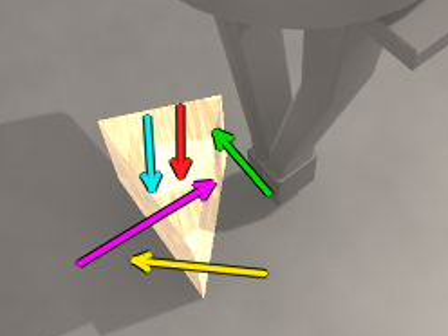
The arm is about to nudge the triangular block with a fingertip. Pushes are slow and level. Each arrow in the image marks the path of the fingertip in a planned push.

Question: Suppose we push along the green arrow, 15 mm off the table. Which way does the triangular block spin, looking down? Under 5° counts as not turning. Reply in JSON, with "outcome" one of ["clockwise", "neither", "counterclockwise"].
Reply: {"outcome": "counterclockwise"}
